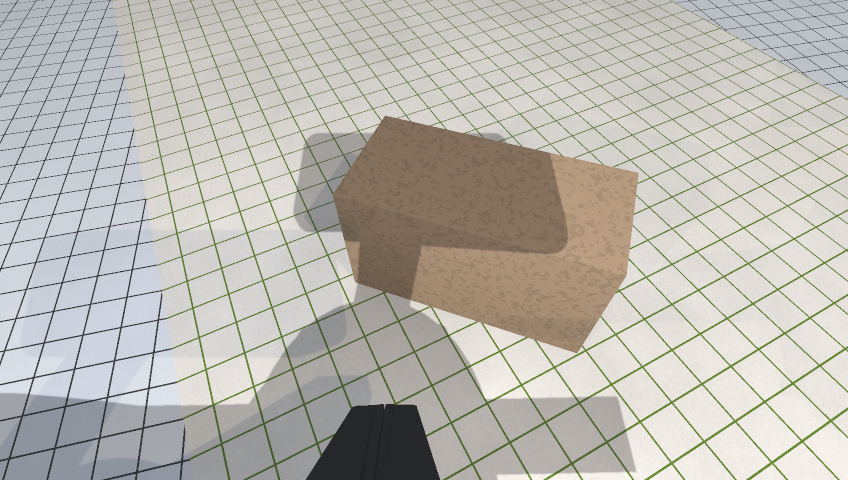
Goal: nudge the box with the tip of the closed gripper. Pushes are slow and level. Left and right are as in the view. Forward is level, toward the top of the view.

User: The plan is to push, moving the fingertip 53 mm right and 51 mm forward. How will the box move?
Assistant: It slides, and turns counterclockwise by about 30° (seen from above).
